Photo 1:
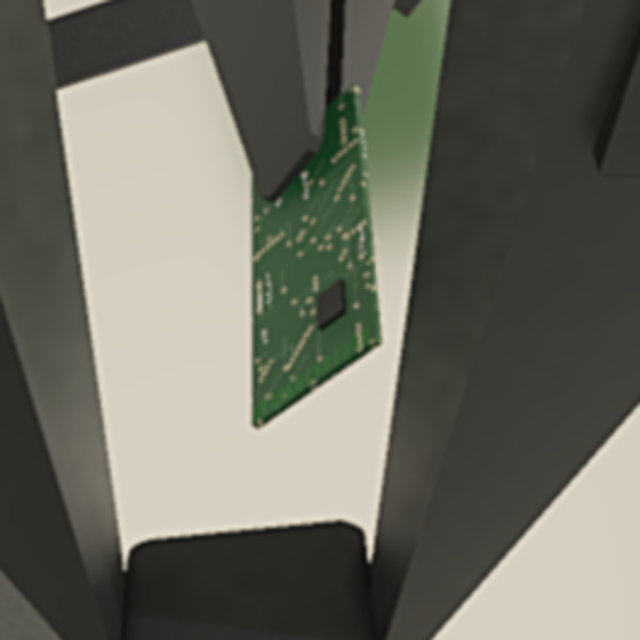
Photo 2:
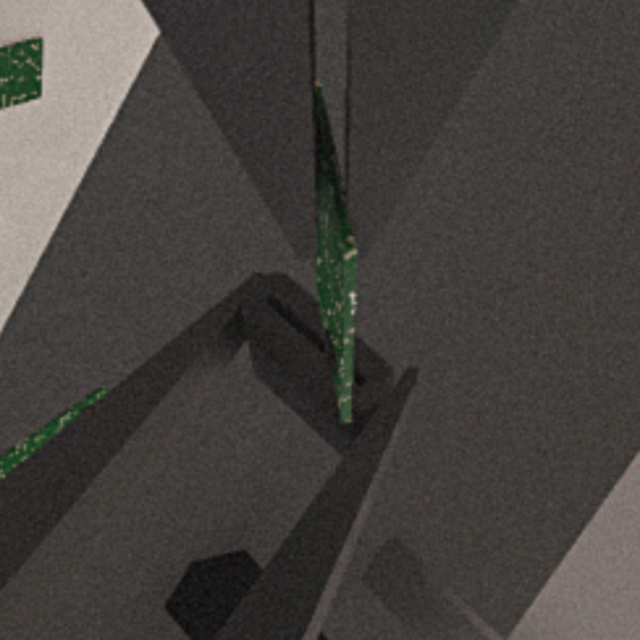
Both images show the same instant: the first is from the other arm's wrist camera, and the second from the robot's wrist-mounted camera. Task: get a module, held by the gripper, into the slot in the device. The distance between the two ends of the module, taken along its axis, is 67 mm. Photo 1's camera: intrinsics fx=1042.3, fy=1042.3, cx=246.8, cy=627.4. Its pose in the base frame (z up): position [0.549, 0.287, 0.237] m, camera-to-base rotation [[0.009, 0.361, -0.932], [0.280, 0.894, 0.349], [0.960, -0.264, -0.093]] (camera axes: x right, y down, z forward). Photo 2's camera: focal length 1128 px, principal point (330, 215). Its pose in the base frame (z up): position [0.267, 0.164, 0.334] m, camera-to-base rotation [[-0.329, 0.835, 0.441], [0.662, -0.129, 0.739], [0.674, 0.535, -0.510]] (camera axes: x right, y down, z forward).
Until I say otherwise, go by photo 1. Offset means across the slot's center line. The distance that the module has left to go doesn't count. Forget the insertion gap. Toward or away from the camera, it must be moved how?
Away from the camera
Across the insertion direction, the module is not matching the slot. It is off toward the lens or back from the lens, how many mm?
Toward the lens, 9 mm.
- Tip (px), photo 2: (332, 353)
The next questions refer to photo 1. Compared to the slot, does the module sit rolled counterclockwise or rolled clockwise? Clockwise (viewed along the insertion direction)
Clockwise
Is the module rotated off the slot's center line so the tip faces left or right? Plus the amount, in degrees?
0.0°
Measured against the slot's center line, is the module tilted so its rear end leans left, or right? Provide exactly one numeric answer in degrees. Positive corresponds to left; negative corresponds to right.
0.0
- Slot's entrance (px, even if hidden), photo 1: (248, 544)
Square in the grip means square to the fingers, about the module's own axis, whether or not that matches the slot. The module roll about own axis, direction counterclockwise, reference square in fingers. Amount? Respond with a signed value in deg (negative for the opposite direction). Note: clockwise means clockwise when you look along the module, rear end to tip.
9.9
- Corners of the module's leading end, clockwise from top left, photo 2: (315, 288), (324, 287), (350, 422), (341, 423)
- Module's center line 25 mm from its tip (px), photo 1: (309, 281)
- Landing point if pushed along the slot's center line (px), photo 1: (319, 509)
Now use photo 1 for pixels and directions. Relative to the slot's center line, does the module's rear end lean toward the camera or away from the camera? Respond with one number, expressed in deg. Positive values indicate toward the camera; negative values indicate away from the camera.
0.0
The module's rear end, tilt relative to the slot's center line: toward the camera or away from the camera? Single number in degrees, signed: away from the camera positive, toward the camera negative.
0.0
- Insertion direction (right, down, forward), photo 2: [0.00, 0.49, 0.87]
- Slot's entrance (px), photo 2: (315, 338)
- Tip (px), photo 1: (314, 388)
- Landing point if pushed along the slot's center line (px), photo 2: (333, 399)
